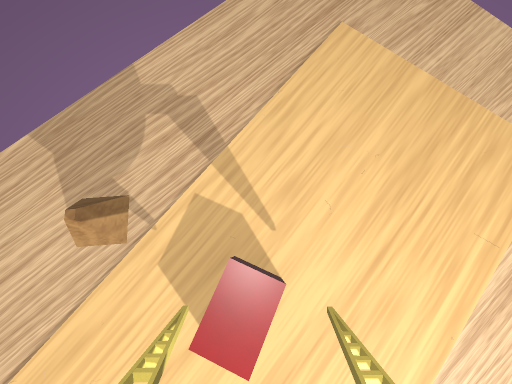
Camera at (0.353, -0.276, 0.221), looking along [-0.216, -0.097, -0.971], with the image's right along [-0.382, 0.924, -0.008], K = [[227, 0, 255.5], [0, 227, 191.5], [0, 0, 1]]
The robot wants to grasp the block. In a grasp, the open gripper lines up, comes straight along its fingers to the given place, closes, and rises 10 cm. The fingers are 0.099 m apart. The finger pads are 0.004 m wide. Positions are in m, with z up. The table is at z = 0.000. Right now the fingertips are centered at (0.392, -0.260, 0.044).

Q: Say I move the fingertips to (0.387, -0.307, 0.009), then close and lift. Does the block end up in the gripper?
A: No.
